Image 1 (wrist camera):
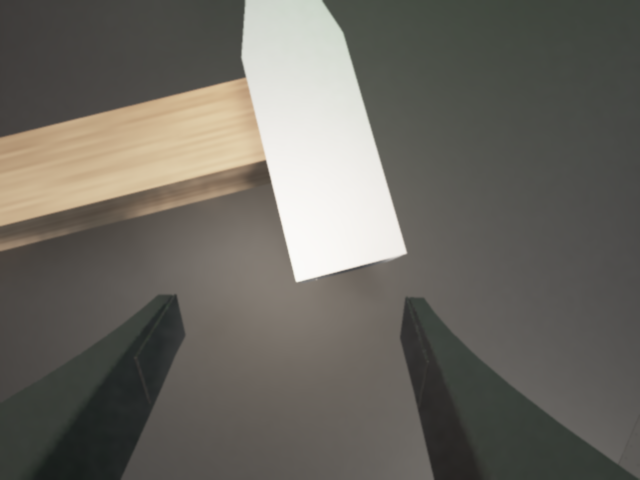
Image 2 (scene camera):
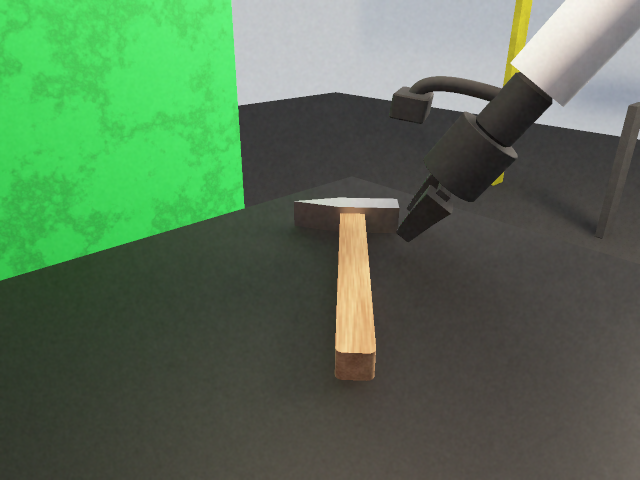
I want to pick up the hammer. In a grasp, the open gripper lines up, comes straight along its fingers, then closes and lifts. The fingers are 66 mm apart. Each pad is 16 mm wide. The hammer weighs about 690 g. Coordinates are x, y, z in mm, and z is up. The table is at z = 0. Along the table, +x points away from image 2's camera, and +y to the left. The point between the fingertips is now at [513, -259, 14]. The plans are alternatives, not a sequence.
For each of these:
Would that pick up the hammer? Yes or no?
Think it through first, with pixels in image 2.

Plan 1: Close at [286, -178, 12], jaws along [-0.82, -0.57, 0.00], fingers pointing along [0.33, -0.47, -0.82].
Open fingertips: [311, 335] and [372, 388]
Their height above the table: 12 mm
Way in: clear.
The fingers overlap it by 10 mm from their tips.
They meet a corner or a slope.
That's too steep for friction to hold.
Answer: No

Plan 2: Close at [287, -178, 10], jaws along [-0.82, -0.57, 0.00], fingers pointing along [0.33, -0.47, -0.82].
Open fingertips: [311, 337] and [372, 390]
Their height above the table: 10 mm
Way in: clear.
The fingers overlap it by 12 mm from their tips.
They meet a corner or a slope.
That's too steep for friction to hold.
Answer: No
